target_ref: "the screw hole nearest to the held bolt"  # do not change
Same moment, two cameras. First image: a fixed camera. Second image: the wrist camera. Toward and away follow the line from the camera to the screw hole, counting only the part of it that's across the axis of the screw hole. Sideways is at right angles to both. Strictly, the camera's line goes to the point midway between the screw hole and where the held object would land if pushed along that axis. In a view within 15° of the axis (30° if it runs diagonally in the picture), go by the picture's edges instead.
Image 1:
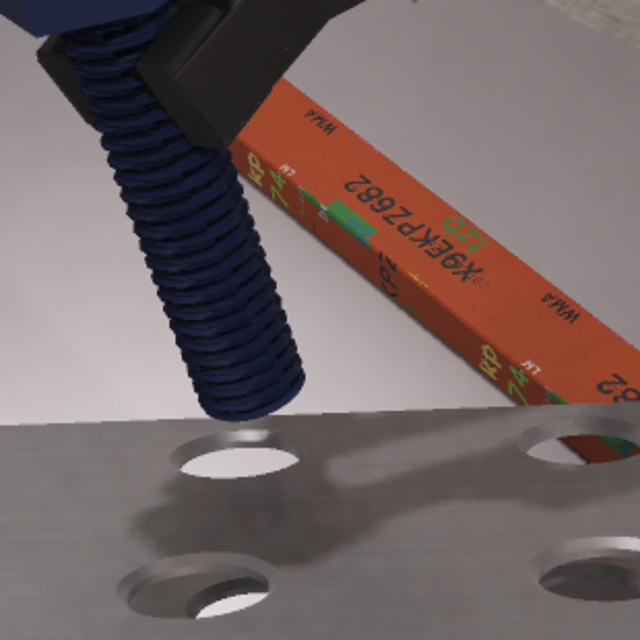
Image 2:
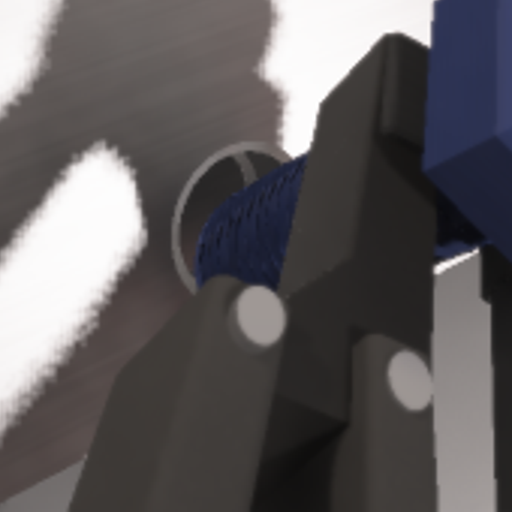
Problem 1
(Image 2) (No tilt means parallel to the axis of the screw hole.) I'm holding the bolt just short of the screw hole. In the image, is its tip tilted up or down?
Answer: Down

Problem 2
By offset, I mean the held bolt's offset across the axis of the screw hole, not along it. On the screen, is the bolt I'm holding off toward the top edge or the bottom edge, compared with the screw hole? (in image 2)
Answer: bottom

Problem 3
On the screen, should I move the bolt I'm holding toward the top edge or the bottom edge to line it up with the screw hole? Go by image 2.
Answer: top

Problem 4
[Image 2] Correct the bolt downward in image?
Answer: No
